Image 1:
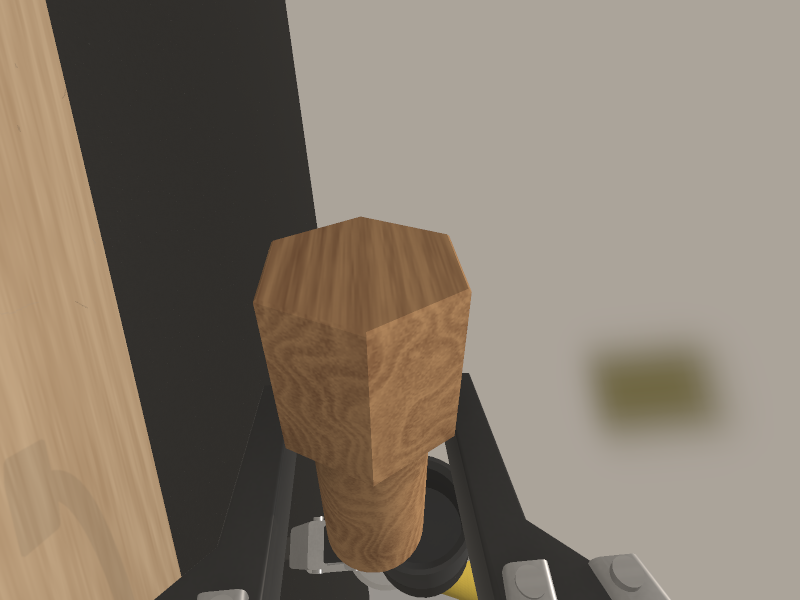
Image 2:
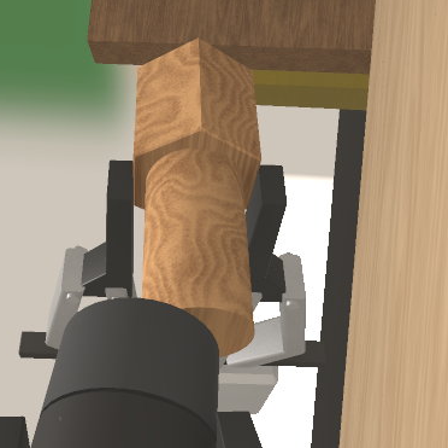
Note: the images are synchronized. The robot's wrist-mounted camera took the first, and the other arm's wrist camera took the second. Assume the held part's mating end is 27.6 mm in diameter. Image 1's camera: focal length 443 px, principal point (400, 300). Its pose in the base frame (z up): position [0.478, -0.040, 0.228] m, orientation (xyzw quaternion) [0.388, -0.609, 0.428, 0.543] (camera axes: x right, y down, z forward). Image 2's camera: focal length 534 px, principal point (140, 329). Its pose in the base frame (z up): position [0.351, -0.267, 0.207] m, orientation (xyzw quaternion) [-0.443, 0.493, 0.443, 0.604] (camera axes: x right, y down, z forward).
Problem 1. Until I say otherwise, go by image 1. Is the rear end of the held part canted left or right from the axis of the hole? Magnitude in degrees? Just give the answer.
right, 7°

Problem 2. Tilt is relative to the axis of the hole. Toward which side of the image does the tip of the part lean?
Left

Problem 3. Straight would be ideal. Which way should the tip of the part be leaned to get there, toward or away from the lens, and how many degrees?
Away from the lens, 12°

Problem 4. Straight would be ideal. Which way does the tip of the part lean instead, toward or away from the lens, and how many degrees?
Toward the lens, 12°

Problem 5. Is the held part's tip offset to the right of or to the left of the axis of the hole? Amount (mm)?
left, 13.3 mm

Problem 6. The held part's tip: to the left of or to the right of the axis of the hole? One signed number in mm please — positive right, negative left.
-13.3

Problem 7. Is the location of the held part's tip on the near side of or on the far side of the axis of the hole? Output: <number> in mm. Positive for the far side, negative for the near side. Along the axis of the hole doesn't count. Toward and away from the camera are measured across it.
-2.8

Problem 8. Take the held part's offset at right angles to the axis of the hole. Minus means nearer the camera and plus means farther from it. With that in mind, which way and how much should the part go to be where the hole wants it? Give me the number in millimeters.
+2.8 mm
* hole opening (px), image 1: (418, 510)
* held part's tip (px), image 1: (375, 521)
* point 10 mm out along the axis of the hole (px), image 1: (417, 499)
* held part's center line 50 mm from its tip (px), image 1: (369, 402)
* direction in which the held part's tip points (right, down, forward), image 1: [-0.01, 0.82, 0.57]
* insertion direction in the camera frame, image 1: [0.07, 0.67, 0.74]
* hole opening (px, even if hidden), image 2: (140, 352)
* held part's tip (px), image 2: (197, 336)
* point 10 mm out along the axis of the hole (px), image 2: (145, 319)
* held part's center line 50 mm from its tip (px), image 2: (193, 181)
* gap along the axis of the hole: 10.9 mm
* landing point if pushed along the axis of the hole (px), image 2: (194, 372)
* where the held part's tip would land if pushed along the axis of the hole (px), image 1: (379, 531)
